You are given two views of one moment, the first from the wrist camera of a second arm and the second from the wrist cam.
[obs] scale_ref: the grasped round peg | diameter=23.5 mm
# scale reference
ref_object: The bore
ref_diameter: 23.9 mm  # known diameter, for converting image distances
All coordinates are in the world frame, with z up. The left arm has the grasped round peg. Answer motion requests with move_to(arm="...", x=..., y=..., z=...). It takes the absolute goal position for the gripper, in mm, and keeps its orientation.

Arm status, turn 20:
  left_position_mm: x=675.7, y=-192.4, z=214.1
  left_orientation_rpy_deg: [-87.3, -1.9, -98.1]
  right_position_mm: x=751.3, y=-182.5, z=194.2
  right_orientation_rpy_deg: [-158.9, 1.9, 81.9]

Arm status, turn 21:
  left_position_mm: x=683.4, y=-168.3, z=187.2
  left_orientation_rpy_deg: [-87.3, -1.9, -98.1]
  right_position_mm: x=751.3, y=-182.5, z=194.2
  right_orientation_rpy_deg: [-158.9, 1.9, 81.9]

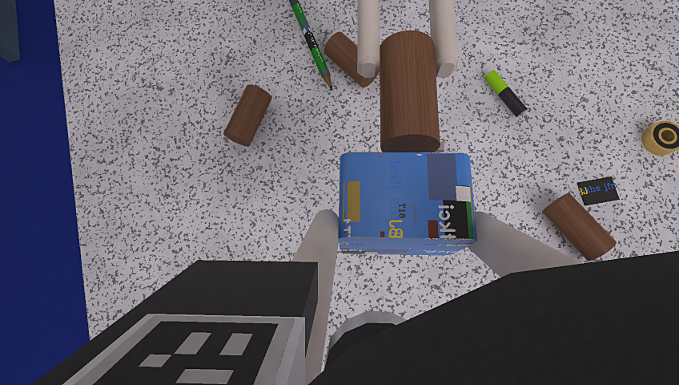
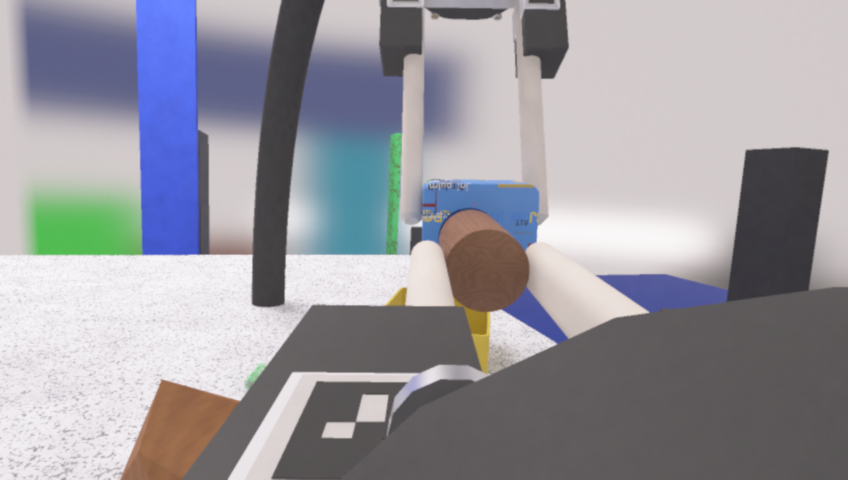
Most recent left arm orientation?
[-87.3, -1.9, -98.1]

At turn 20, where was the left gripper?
x=675.7, y=-192.4, z=214.1
